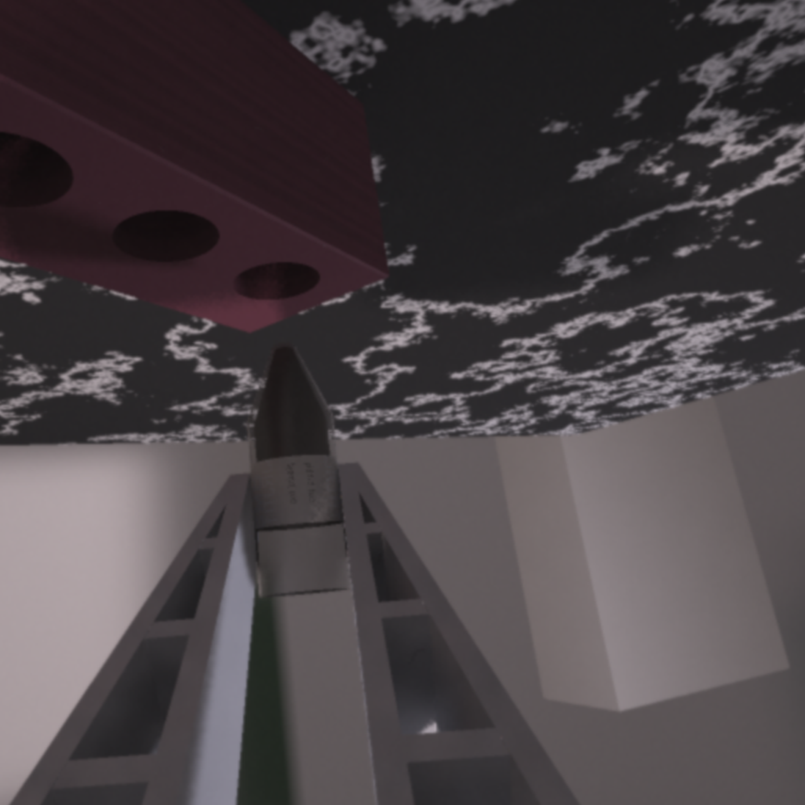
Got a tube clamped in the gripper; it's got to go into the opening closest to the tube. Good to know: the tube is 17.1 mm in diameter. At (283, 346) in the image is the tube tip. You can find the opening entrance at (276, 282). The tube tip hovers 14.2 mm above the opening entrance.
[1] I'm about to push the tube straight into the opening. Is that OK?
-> Yes. It's lined up and straight, so slide it straight in.

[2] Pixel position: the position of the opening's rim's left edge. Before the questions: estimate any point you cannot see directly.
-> (232, 286)

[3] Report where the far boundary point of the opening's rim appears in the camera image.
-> (278, 299)

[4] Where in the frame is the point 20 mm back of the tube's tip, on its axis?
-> (292, 442)

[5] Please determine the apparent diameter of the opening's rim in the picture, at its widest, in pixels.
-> 88

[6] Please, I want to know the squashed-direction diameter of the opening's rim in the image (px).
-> 37

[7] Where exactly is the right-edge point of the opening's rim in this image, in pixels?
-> (320, 277)

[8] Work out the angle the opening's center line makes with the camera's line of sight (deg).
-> 65.7

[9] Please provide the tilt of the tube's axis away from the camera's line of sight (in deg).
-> 71.2

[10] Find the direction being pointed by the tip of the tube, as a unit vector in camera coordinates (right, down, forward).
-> [-0.09, -0.96, 0.27]

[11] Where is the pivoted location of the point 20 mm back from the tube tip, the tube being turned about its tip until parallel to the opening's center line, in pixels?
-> (293, 442)

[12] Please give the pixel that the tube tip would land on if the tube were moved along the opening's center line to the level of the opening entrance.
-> (276, 282)
